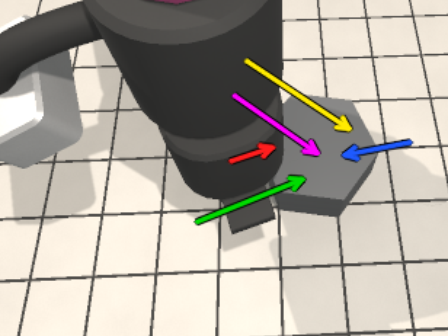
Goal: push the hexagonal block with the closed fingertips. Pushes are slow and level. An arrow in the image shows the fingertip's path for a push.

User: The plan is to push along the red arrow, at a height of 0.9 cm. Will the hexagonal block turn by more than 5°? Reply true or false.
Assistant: true
